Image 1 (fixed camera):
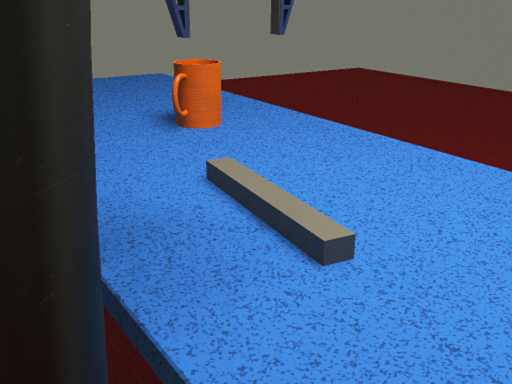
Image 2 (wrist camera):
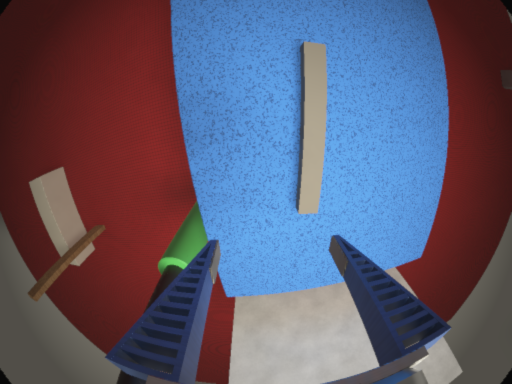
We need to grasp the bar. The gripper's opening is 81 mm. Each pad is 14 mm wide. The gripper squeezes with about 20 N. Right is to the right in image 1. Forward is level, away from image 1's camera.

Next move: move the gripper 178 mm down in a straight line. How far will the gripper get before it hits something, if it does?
All the way
